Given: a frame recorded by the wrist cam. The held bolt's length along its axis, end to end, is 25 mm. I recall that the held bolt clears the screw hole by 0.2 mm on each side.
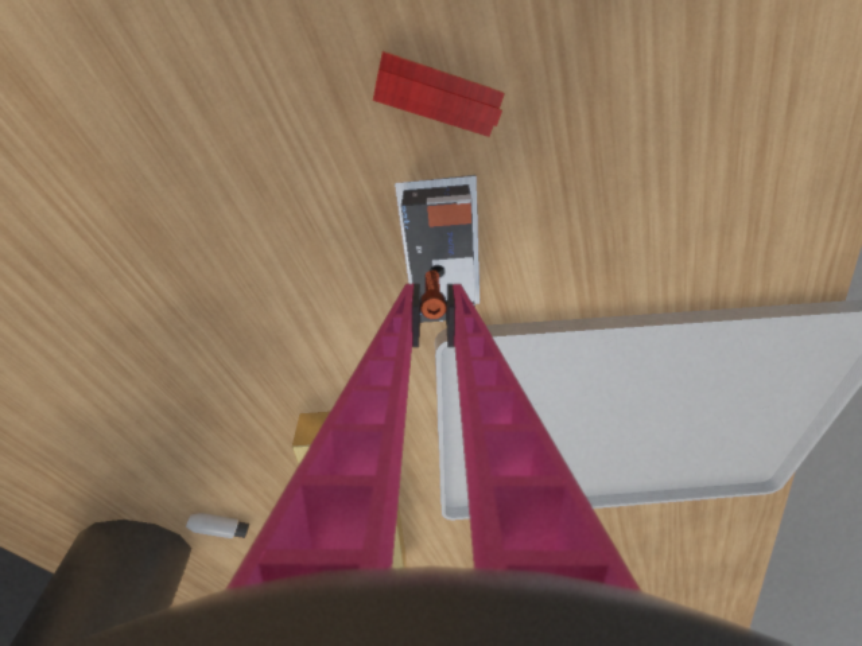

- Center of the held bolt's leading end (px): (432, 276)
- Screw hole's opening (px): (437, 271)
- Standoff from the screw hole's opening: 6.7 mm
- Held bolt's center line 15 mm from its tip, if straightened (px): (431, 297)
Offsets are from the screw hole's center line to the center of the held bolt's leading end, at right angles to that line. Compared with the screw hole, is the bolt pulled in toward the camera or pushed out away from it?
Pulled in
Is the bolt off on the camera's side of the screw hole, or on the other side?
the camera's side
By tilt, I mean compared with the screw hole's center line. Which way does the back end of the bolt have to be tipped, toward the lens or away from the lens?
Away from the lens
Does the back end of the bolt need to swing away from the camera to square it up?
Yes
